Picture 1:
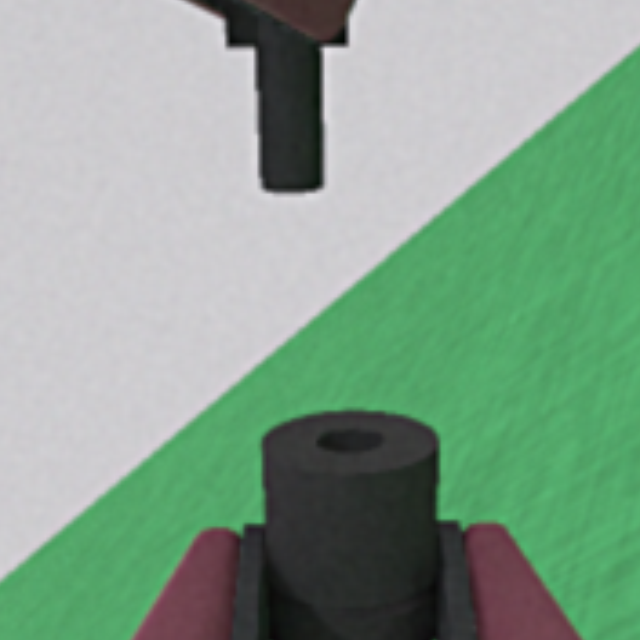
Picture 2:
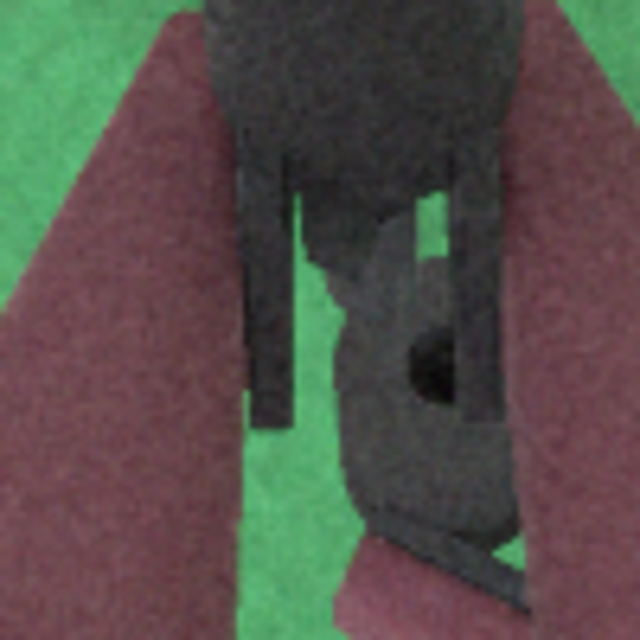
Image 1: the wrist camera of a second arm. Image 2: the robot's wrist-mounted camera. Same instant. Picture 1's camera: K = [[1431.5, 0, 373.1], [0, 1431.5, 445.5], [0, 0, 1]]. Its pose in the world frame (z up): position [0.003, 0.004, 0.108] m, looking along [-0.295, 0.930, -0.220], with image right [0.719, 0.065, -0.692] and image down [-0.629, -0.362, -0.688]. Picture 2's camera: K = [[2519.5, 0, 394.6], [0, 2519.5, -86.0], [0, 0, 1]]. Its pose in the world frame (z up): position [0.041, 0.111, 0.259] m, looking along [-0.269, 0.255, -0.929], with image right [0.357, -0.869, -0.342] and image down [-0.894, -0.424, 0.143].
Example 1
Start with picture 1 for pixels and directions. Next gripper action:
Move the held insert 5.1 mm to the right and 4.2 mm toward the viewer. Then push it straight in.
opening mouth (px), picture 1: x=350, y=439
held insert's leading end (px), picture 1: x=292, y=188
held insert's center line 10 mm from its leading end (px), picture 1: x=289, y=86
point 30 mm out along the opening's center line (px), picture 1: x=344, y=150
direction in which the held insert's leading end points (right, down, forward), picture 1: [0.01, 0.93, 0.36]
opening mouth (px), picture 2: x=450, y=364
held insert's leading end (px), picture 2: x=372, y=276
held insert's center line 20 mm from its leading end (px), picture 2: x=367, y=154
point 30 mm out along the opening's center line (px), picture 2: x=456, y=210
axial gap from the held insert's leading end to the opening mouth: 25.7 mm
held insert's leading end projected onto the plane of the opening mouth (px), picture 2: x=376, y=401
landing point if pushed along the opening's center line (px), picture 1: x=300, y=427
